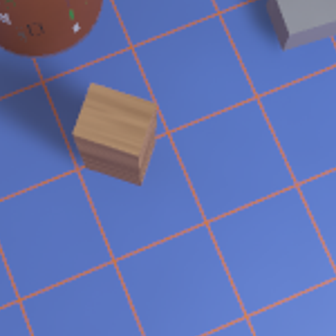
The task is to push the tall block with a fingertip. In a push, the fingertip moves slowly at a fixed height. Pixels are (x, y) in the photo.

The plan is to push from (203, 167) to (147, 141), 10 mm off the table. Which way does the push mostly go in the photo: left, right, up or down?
left

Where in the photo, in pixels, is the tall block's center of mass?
(118, 138)

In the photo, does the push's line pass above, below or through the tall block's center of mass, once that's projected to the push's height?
Above it

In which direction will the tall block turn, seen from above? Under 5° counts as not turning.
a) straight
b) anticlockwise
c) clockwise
b
